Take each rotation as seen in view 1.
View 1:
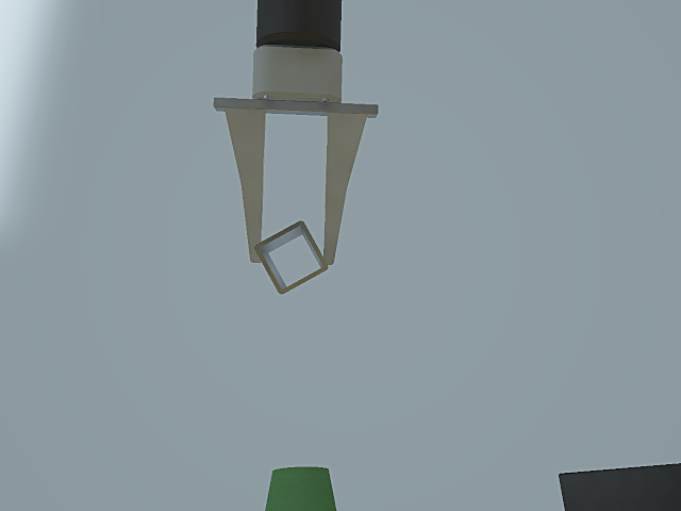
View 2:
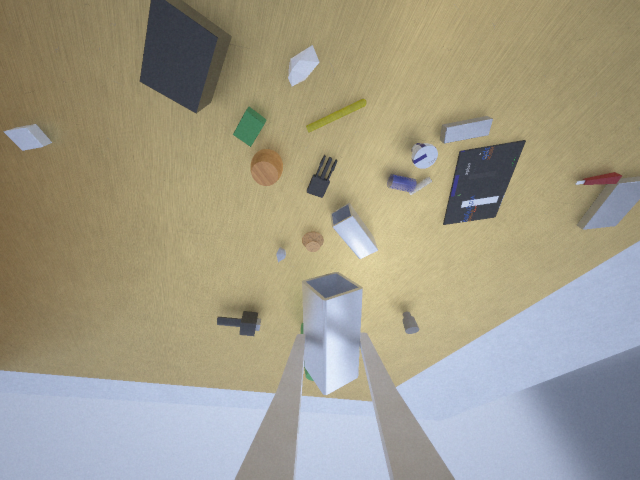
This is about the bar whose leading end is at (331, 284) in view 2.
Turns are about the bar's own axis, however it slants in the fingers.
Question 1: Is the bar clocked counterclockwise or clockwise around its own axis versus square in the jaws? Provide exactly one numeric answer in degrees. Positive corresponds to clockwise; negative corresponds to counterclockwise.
-30.4
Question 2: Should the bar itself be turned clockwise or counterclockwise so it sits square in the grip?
Clockwise
